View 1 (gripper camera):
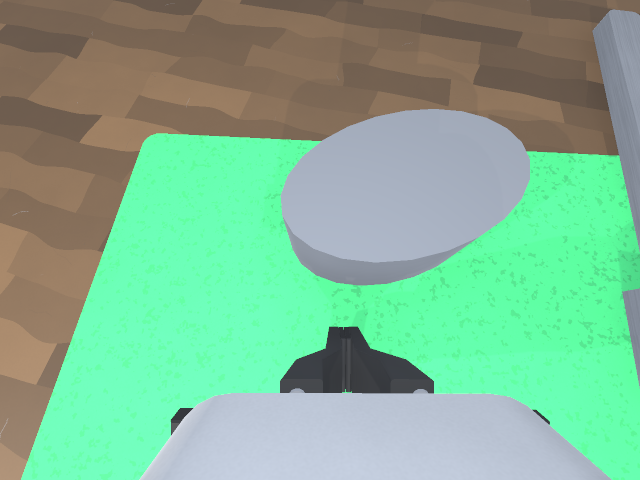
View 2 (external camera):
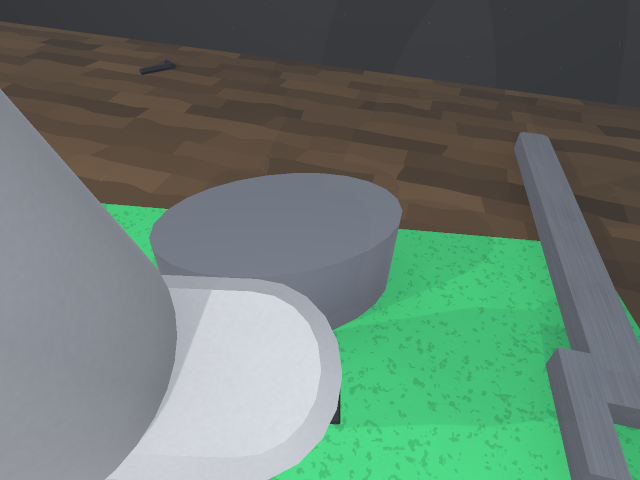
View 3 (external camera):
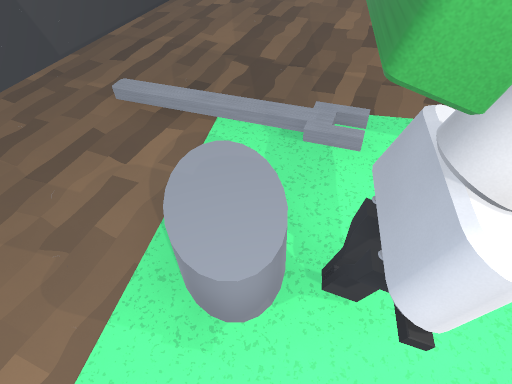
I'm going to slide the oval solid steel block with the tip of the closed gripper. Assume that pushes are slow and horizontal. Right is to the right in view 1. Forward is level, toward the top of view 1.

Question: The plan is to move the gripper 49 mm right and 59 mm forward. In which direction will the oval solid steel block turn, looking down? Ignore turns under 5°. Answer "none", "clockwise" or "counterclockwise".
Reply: counterclockwise
